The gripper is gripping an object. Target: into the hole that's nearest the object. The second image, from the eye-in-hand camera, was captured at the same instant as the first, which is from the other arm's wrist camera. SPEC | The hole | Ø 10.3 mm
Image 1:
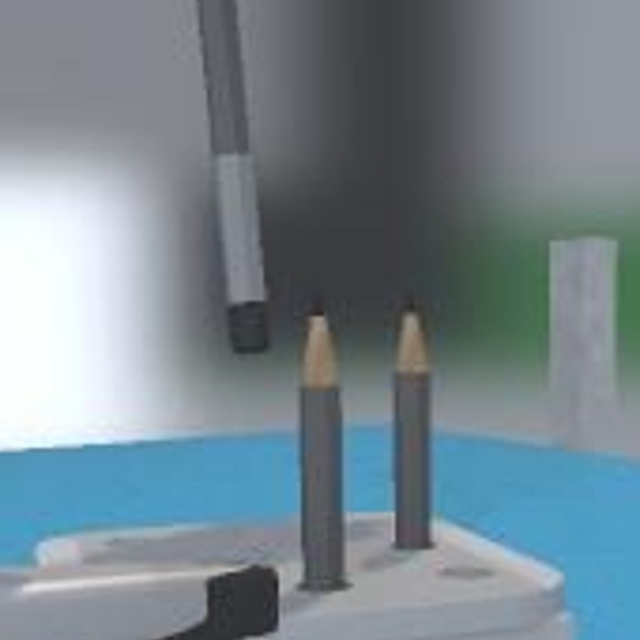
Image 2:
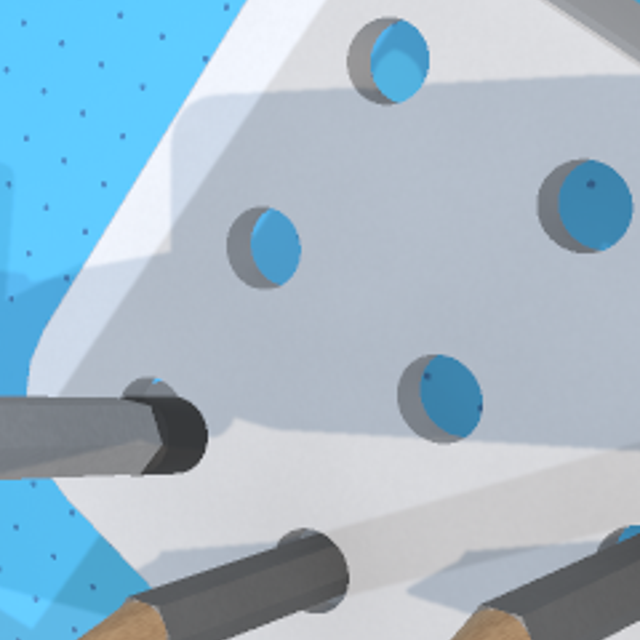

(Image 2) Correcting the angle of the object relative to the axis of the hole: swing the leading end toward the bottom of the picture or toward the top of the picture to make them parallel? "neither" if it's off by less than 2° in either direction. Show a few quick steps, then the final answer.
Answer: Leading end at [178, 434]
20 mm back along its center line: [67, 436]
If it were straight, that would be at [61, 462]
The difference has a component of 23.5 px toward the top of the picture
At about 10.86 px/mm, that's 23.5 / 10.86 = 2.2 mm
Its back end leans asin(2.2 / 20) = 6° that way, so its leading end points toward the bottom of the picture
So: Up
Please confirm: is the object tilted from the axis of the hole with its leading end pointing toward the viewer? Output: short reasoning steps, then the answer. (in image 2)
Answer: Leading end at [178, 434]
20 mm back along its center line: [67, 436]
If it were straight, that would be at [61, 462]
The difference has a component of 11.9 px toward the viewer
At about 8.52 px/mm, that's 11.9 / 8.52 = 1.4 mm
Its back end leans asin(1.4 / 20) = 4° that way, so its leading end points away from the viewer
So: No
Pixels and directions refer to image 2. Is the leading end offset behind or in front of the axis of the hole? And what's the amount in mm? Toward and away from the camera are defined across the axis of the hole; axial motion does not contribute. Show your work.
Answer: Image 2: leading end at [178, 434], hole at [439, 399]
Image 1: leading end at [251, 353], hole at [284, 556]
Let g be the gap along the axis, d the offset away from image 2's camera, and s the offset downward in image 2
s ≈ -2.8 mm
In image 2 it looks 25.2 mm out along the axis: 0.44 g + 0.9 d + 0.01 s = 25.2
In image 1 it looks 39.2 mm out along the axis: 0.98 g - 0.19 d - 0.07 s = 39.2
Solving: g = 41.3 mm, d = 7.8 mm
So: Behind, 7.8 mm
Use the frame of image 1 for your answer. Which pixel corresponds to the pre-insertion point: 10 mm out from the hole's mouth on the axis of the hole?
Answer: [283, 507]
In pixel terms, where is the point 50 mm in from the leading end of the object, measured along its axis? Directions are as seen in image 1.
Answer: [225, 93]
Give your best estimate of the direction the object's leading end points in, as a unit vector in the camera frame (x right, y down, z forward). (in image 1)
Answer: [0.10, 0.99, 0.02]
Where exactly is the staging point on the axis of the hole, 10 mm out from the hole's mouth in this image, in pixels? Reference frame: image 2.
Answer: [398, 409]
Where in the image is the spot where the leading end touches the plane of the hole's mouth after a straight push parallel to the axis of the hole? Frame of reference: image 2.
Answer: [372, 389]
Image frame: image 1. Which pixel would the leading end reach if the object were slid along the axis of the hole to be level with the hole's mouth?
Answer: [257, 563]
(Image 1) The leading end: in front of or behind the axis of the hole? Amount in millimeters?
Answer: In front, 6.1 mm
